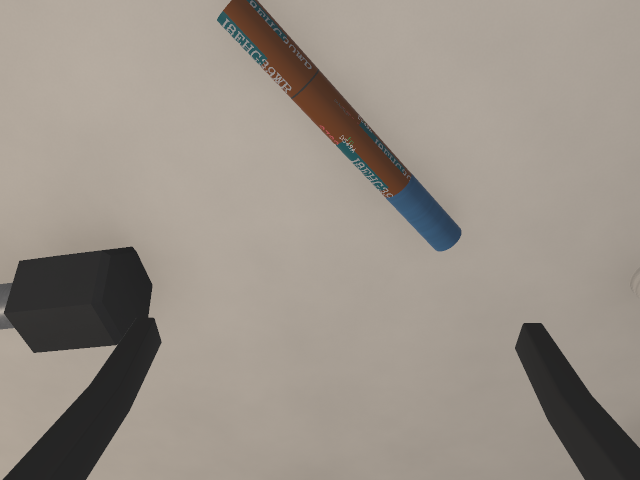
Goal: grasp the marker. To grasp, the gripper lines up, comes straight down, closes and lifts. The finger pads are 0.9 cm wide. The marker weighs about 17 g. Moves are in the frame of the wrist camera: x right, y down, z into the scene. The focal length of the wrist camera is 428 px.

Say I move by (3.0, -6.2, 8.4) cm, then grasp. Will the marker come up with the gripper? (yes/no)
yes

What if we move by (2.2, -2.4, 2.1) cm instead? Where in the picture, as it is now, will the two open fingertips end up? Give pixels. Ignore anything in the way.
(258, 237) and (561, 239)

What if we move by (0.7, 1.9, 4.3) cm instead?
(222, 359) and (480, 364)

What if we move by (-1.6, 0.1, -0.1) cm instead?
(92, 333) and (454, 339)

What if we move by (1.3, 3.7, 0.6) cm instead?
(216, 463) and (559, 472)

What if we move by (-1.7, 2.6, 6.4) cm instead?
(176, 362) and (400, 366)
